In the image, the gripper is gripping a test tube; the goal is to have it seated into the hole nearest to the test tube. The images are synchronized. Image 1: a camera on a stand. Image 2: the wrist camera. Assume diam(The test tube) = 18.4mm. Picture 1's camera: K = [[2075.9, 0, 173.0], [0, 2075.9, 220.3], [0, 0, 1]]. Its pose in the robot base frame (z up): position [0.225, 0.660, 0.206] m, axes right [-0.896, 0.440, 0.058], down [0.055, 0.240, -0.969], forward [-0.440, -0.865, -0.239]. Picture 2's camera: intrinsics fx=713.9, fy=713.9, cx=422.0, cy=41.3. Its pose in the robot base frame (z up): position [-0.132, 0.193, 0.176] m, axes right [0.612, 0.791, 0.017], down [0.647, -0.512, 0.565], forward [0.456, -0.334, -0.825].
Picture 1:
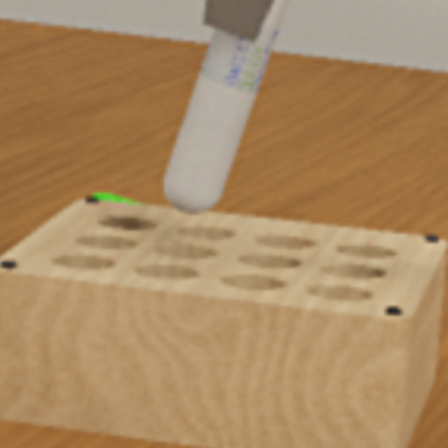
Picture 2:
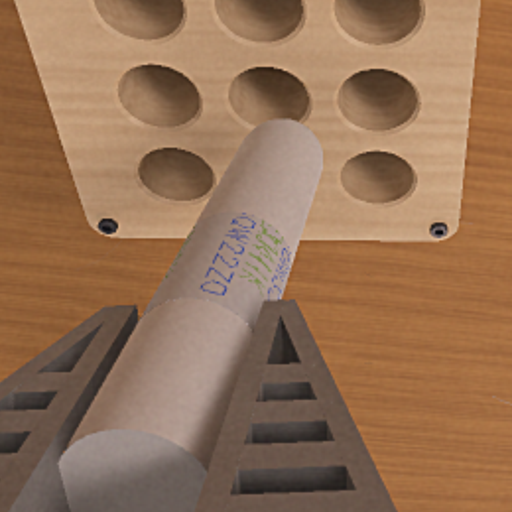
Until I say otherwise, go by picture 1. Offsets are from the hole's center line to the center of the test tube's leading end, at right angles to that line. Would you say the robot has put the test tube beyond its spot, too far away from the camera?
No
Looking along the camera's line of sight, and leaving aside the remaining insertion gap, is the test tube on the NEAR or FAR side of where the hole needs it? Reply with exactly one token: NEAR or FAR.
NEAR
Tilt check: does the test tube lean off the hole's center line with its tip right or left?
left
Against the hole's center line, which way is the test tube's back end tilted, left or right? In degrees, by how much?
15° right
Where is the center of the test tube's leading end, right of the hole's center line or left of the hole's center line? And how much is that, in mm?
2 mm left
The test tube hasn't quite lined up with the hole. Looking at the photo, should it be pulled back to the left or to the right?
It should be pulled back to the right.
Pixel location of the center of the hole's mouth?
(187, 249)
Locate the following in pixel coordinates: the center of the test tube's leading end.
(184, 211)
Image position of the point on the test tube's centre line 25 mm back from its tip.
(209, 136)
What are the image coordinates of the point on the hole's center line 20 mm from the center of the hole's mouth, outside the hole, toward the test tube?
(191, 188)
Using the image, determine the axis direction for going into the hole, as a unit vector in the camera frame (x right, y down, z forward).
[-0.06, 0.97, 0.24]
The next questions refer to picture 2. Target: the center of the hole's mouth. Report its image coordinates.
(268, 101)
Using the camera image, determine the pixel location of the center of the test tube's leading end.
(289, 141)
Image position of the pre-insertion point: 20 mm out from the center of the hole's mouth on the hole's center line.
(253, 158)
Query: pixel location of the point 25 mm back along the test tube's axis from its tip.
(262, 201)
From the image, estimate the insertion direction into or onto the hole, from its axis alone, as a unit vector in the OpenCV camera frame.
[-0.02, -0.56, 0.82]
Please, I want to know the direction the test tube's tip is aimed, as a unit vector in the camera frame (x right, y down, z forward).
[0.03, -0.33, 0.94]
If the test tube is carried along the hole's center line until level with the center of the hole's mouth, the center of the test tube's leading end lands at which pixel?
(296, 102)
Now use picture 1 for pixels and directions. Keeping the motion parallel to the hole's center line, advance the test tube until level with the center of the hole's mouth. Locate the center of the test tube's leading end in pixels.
(181, 254)
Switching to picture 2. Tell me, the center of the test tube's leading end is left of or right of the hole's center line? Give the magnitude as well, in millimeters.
7 mm right
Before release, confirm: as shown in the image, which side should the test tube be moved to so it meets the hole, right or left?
Left
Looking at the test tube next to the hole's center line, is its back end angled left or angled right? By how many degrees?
7° left
